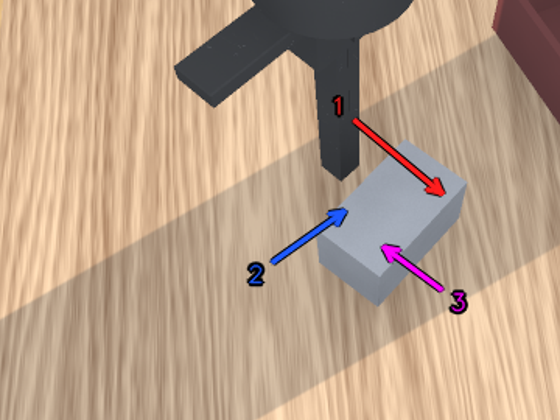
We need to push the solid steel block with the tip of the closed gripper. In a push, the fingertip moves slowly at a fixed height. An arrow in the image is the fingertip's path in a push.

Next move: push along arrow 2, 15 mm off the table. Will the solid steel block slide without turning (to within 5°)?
Yes
